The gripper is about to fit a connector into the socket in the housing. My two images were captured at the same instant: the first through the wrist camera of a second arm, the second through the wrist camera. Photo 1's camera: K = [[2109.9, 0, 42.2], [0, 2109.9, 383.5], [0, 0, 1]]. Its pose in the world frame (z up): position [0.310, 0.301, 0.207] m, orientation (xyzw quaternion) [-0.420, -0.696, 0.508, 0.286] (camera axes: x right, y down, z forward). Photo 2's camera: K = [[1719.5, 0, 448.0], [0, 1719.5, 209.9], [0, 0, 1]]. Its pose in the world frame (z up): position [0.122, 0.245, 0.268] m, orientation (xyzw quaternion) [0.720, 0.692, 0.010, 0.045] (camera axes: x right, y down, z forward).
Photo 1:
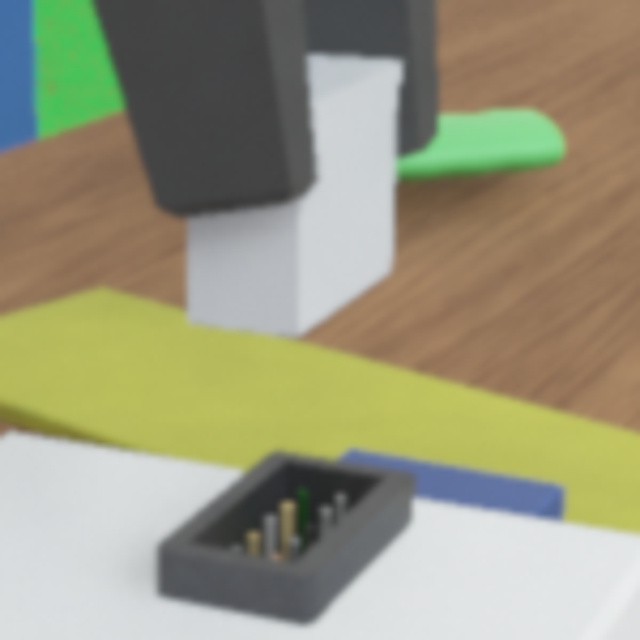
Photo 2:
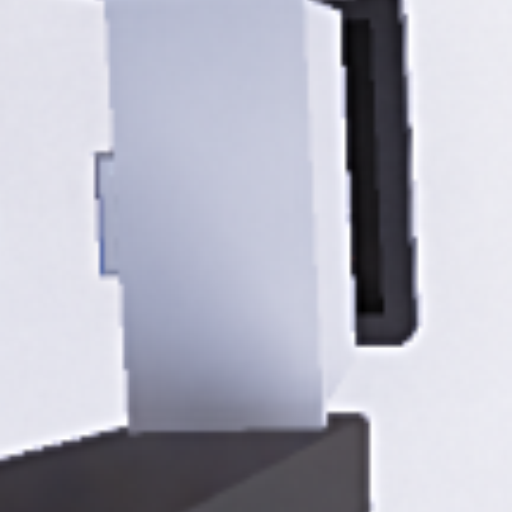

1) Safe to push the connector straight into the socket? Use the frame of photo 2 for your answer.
Yes. It's lined up and straight, so slide it straight in.
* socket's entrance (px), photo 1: (290, 508)
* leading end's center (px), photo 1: (293, 297)
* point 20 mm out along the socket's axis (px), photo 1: (292, 315)
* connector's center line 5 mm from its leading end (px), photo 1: (293, 247)
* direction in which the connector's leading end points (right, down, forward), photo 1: [0.02, 0.95, 0.32]
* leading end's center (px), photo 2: (270, 189)
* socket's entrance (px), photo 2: (309, 170)
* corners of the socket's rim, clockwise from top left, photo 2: (233, 24), (370, 18), (383, 315), (248, 319)
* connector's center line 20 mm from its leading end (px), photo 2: (217, 210)
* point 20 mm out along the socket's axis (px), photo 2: (272, 186)
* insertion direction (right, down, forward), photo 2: [0.05, -0.08, 1.00]
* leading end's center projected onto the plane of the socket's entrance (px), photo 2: (310, 171)
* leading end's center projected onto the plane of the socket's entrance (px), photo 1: (290, 509)
